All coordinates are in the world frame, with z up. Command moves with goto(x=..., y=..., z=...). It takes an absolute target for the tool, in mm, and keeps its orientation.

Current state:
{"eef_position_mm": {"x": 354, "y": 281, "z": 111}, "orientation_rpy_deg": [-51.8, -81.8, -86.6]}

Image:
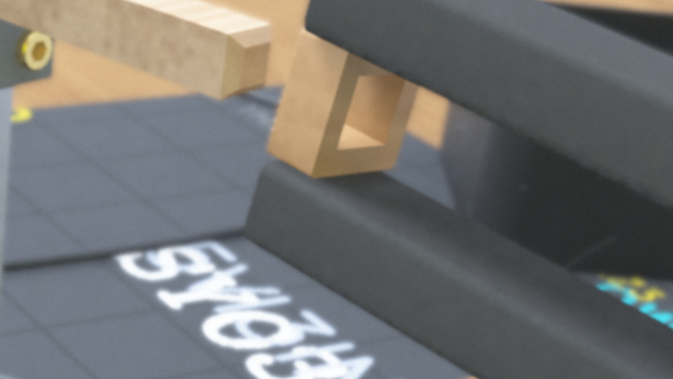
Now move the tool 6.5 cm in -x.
goto(x=289, y=281, z=111)
